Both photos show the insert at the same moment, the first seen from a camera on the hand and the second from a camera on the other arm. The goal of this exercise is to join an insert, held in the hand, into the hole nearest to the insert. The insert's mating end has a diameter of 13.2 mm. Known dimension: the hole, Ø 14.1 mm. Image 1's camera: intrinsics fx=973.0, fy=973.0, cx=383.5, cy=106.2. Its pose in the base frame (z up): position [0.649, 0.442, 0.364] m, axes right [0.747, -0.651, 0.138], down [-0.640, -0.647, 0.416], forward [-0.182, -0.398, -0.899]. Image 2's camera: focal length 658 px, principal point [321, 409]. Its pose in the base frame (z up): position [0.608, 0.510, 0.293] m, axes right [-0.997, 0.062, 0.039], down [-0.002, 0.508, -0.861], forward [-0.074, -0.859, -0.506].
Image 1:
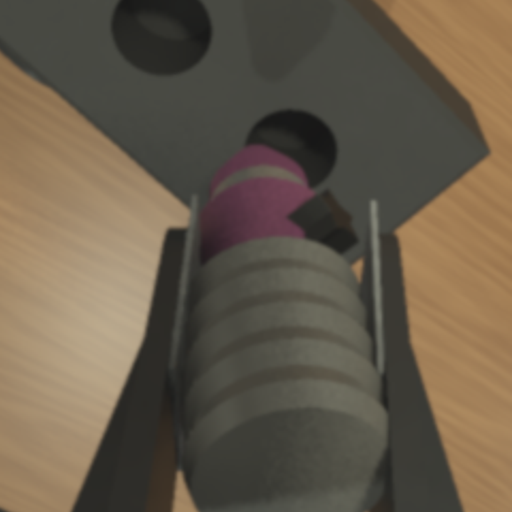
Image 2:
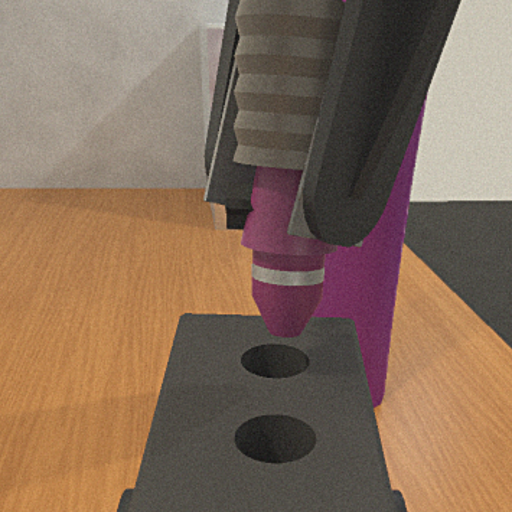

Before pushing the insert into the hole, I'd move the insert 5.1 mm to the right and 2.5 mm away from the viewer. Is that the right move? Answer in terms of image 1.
No. Swing the insert's back end 6° to the left and 8° toward the viewer, pivoting on its leading end. Then make that move, and guide it straight in.
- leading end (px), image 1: [255, 162]
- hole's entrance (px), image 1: [291, 152]
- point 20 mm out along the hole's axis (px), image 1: [290, 216]
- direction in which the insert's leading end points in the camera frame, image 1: [-0.18, -0.51, 0.84]
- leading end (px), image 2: [285, 332]
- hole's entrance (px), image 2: [275, 360]
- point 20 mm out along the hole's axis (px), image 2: [277, 268]
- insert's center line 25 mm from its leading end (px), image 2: [291, 195]
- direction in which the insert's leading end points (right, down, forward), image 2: [-0.07, 0.91, 0.41]
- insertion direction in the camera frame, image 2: [-0.06, 0.83, 0.56]
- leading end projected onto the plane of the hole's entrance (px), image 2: [283, 374]
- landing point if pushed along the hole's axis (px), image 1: [257, 135]

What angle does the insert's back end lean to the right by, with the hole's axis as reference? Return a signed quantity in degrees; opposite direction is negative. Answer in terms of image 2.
1

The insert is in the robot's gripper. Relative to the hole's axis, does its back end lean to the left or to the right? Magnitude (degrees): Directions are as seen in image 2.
1° right

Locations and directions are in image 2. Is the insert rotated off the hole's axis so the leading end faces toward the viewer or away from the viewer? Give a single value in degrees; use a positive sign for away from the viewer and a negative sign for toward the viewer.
-10

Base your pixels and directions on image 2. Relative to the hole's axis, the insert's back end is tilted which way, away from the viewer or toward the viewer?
away

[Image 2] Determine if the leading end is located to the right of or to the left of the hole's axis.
right

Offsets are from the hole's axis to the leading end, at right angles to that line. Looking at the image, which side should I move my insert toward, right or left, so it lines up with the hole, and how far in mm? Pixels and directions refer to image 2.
Left, 1.8 mm
